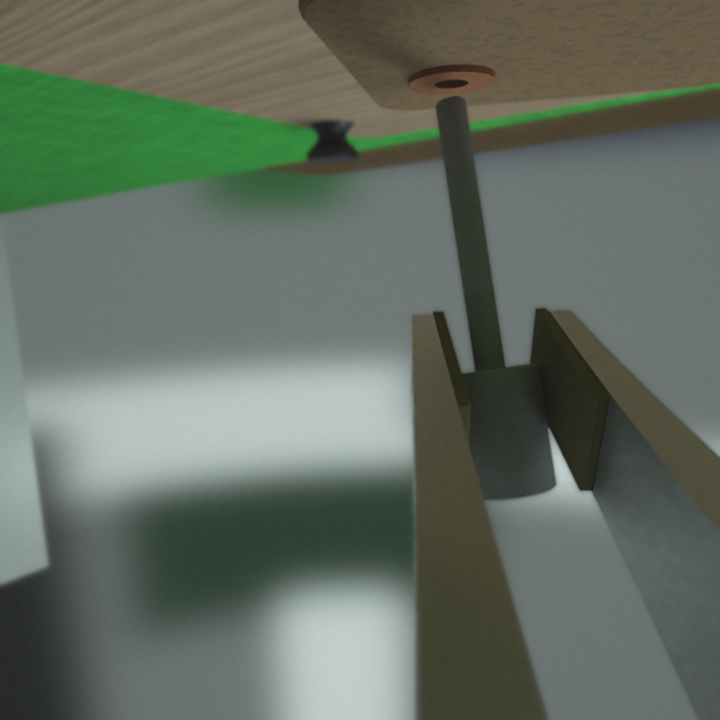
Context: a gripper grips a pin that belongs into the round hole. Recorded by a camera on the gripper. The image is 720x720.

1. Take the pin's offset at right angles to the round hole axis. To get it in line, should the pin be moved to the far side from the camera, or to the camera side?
To the camera side, 1.7 mm.
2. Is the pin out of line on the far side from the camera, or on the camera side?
On the far side from the camera, 1.7 mm.
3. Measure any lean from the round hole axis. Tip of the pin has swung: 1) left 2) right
1
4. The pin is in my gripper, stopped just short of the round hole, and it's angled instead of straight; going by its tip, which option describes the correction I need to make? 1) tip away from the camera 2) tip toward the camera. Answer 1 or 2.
2
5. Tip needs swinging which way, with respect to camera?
Toward the camera.
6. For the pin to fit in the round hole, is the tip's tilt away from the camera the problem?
Yes
